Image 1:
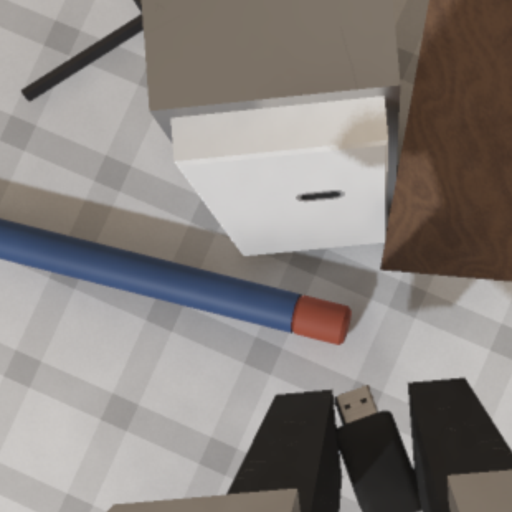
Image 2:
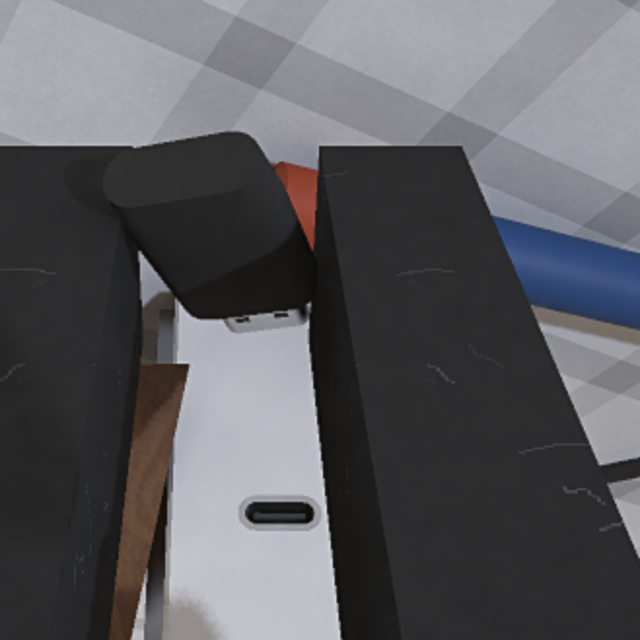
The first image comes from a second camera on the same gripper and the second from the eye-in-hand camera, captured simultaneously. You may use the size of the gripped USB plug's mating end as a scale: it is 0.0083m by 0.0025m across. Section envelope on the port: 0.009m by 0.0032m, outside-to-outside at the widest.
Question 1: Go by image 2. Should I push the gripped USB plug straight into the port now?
Not yet. Tilt the gripped USB plug's back end 14° right and 14° away from the camera, pivoting on its tip. Shift the gripped USB plug 2.9 mm right. Then guide it straight in.
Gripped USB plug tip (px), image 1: [350, 391]
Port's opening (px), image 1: [320, 195]
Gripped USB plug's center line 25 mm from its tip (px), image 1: [391, 501]
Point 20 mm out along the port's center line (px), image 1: [328, 286]
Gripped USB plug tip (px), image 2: [269, 318]
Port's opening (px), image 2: [279, 513]
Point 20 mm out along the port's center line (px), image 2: [287, 436]
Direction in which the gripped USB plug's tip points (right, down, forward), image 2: [0.27, 0.36, 0.89]
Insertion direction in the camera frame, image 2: [0.01, 0.58, 0.82]
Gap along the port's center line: 42.9 mm
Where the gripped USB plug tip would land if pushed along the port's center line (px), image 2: [257, 512]
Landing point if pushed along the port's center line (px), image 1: [333, 194]
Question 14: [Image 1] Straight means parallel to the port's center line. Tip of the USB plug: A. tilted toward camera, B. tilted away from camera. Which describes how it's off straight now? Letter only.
B
